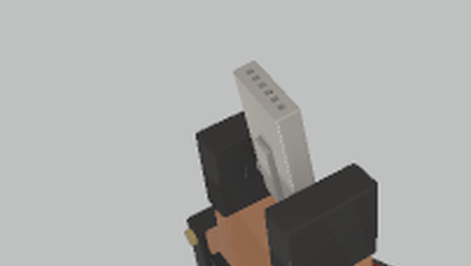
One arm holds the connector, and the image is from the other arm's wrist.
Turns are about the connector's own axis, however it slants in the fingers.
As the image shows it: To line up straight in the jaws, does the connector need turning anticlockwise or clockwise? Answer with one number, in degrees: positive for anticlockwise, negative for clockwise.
4

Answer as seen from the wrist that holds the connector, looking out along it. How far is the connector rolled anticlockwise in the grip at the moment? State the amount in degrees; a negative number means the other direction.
4

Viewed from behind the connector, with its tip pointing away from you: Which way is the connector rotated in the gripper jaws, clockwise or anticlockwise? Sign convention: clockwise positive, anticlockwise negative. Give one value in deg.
-4
